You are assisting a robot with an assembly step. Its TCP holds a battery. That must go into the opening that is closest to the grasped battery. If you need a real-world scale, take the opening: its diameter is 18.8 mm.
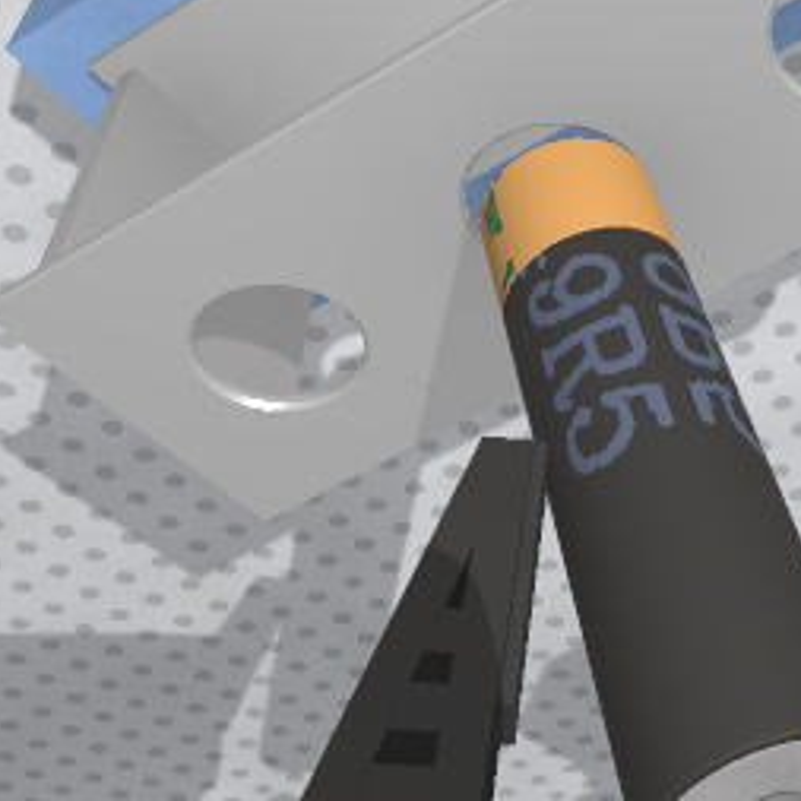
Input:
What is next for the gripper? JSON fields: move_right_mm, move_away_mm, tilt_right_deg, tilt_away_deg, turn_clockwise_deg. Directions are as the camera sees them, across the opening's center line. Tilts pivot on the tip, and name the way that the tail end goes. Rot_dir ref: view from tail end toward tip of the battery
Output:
{"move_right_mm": -1.2, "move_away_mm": 0.3, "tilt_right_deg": -11, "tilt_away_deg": 1, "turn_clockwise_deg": 0}

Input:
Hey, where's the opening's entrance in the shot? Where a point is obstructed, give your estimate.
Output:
(554, 198)

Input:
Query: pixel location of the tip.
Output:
(565, 207)

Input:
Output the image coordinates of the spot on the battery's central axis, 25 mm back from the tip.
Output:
(624, 381)

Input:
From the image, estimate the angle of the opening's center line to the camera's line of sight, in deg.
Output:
41

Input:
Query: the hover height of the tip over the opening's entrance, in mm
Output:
1.7

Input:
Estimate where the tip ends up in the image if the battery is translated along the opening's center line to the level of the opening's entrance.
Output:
(565, 196)

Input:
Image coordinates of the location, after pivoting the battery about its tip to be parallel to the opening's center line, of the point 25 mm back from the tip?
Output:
(572, 391)
